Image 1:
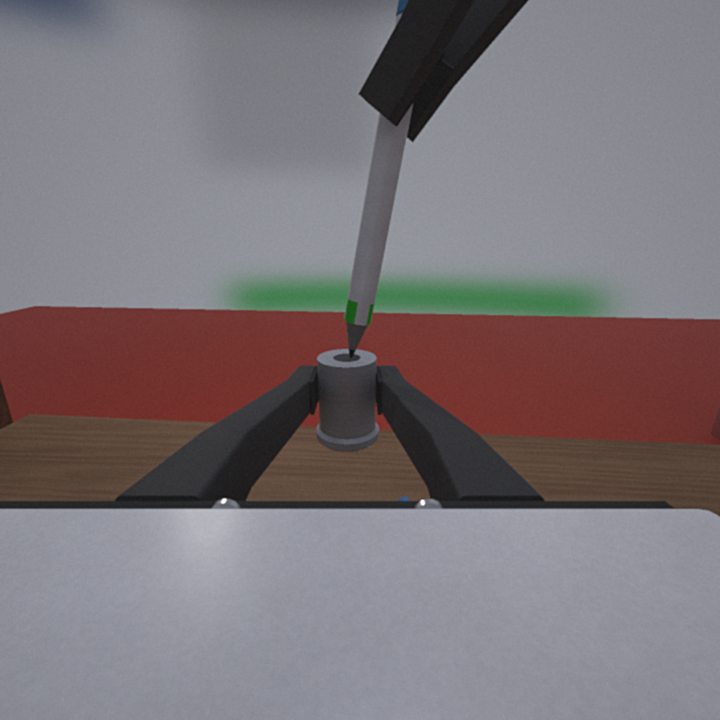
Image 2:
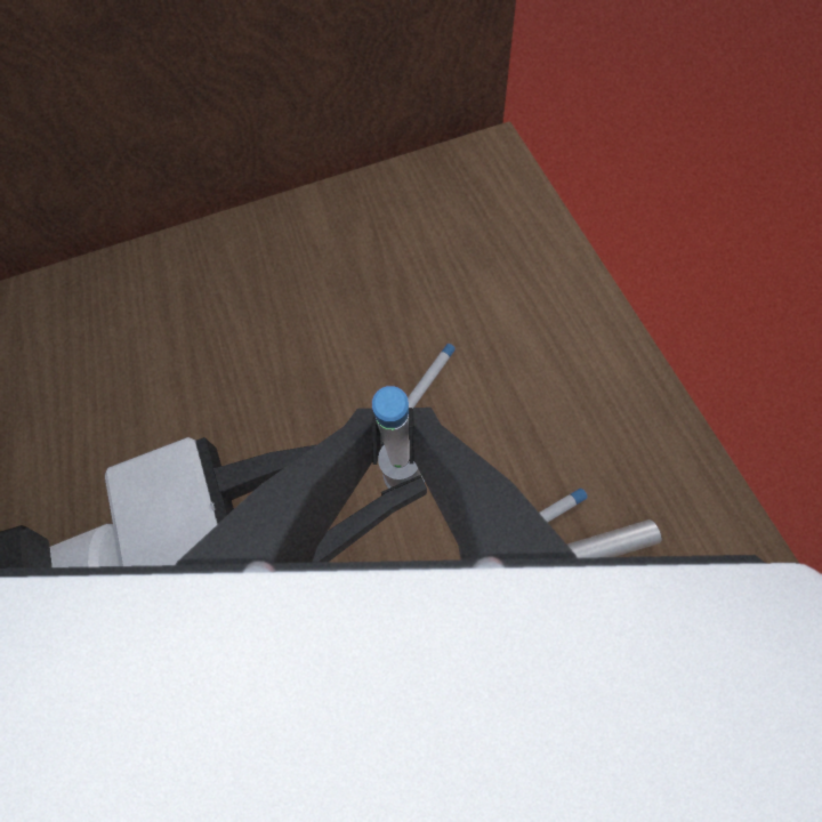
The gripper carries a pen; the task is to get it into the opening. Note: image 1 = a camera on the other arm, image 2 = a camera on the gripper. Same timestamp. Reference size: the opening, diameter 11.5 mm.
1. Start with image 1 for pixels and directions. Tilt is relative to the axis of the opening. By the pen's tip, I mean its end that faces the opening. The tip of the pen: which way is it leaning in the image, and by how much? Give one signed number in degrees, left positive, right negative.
10°
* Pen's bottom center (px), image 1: x=350, y=357
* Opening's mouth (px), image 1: x=346, y=357
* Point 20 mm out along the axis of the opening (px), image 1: x=346, y=310
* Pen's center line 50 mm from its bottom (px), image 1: x=373, y=233
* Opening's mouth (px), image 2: x=399, y=458
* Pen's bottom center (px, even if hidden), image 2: x=399, y=461
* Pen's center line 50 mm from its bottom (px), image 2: x=397, y=446
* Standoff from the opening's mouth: 0.2 mm
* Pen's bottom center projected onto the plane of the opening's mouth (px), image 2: x=399, y=461
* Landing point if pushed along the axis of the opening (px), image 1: x=350, y=357
